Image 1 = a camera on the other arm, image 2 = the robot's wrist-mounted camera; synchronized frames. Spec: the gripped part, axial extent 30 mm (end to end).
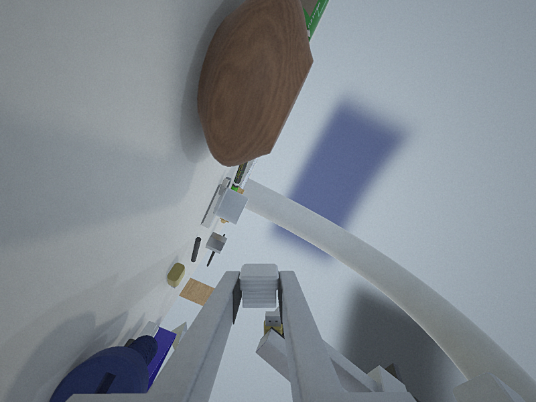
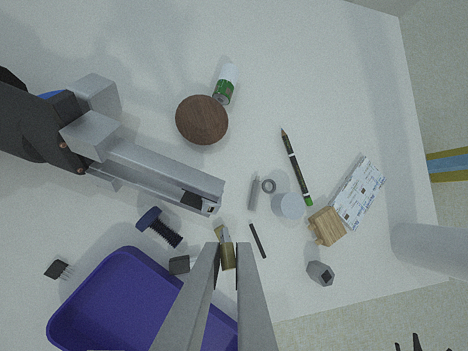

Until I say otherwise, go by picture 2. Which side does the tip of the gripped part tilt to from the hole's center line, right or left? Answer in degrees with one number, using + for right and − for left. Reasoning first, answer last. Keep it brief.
Tip at [223, 229]
30 mm back along its center line: [229, 269]
If it were straight, that would be at [221, 269]
The difference has a component of 8.0 px right
At about 1.34 px/mm, that's 8.0 / 1.34 = 6.0 mm
Its back end leans asin(6.0 / 30) = 12° that way, so its tip points left
Final answer: -12
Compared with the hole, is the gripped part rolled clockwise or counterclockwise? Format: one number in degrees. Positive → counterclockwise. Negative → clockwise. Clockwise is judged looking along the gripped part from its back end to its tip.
1
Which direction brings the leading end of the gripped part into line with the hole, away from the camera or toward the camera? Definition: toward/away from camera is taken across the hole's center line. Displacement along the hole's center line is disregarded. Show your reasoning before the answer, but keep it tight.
Picture 2: tip at [223, 229], hole at [210, 209]
Picture 1: tip at [273, 313], hole at [259, 300]
Let g be the gap along the axis, d the offset away from picture 2's camera, and s the offset to the right in picture 2
s ≈ 12.4 mm
In picture 2 it looks 15.5 mm out along the axis: 0.91 g + 0.41 d - 0.02 s = 15.5
In picture 1 it looks 10.2 mm across the axis (right is positive): -0.97 d + 0.25 s = 10.2
Solving: g = 20.6 mm, d = -7.3 mm
Final answer: Away
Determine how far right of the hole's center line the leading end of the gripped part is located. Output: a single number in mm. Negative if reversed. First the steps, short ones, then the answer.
Tip at [223, 229], hole at [210, 209]
Gap along the axis ≈ 20.4 mm
Pushed straight in, it lands at [224, 207]
Its miss has a component of 13.4 px right
Scale that way ≈ 1.09 px/mm
Offset = 13.4 / 1.09 = 12.3 mm
Final answer: 12.3
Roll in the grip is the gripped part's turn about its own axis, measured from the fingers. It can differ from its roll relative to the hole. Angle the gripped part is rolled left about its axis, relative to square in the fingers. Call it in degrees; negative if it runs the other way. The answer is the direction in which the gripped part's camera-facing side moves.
-17
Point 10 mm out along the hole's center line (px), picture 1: [260, 312]
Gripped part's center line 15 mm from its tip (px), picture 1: [273, 326]
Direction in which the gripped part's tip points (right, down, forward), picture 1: [0.00, -0.91, -0.41]
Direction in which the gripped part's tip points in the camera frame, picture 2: [-0.18, -0.83, 0.52]
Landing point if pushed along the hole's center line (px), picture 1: [273, 290]
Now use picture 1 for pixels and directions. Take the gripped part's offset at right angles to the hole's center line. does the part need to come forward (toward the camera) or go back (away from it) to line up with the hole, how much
forward, 10.6 mm
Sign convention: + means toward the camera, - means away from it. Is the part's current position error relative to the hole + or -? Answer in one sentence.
The error is -.
